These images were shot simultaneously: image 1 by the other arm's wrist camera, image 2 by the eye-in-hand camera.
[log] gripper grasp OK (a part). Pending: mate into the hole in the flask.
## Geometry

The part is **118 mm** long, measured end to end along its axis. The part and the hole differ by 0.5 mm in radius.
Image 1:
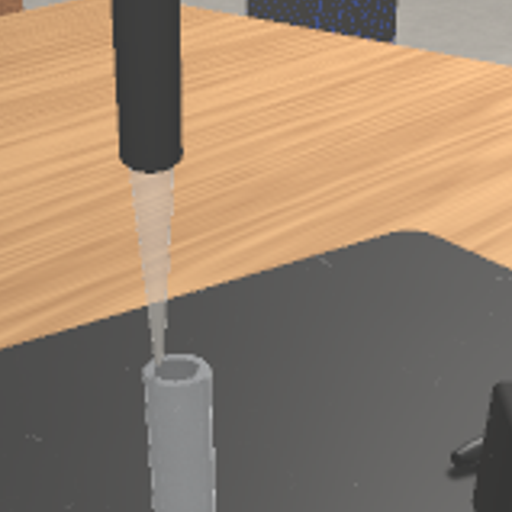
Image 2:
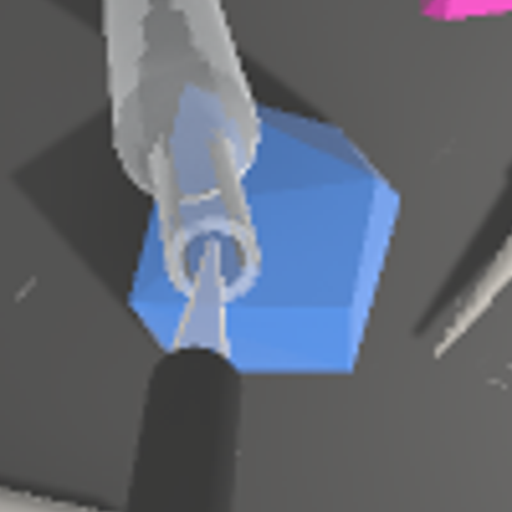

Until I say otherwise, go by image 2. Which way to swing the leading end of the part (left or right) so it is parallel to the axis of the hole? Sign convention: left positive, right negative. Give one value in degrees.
7
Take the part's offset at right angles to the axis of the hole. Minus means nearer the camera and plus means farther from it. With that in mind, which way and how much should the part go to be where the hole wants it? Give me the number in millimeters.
+3.3 mm
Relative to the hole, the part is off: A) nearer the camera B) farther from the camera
A
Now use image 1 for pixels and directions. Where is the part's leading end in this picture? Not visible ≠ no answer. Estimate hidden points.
[159, 362]
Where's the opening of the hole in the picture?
[176, 369]
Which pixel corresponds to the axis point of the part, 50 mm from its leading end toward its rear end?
[149, 105]
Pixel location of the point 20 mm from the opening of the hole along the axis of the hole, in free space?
[171, 271]
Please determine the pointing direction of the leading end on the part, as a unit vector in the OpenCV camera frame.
[0.01, 0.75, 0.66]
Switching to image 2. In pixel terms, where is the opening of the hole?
[213, 261]
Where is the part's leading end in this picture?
[213, 244]
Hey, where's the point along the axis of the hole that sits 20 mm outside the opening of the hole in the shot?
[226, 323]
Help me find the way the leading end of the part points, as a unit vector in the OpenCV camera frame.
[0.13, -0.18, 0.98]
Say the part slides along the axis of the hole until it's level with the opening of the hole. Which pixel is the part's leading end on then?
[211, 238]
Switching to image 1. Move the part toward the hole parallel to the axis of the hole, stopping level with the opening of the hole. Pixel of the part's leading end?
[159, 372]
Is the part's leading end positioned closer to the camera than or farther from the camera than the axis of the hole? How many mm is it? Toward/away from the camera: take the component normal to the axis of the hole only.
Closer, 0.6 mm
